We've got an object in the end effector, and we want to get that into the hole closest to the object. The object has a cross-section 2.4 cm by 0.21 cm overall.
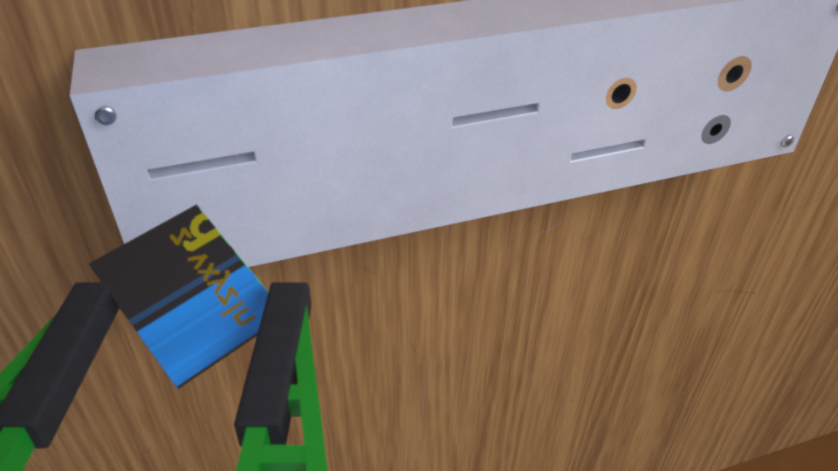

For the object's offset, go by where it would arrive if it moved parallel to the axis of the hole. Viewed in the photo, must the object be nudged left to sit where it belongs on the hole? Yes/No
No

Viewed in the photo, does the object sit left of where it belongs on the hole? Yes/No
Yes

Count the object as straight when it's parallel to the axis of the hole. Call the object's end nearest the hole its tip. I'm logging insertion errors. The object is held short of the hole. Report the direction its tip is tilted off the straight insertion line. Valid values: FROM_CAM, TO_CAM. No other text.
TO_CAM

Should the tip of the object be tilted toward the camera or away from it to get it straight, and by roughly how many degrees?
Away from the camera, 17°

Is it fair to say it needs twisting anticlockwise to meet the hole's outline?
No

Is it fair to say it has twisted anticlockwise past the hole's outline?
Yes

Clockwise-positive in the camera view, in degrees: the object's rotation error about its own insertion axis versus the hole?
-2°

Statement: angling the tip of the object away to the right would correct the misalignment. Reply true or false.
true

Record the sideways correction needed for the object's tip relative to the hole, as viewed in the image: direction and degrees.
Right, 26°

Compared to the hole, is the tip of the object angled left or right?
Left.
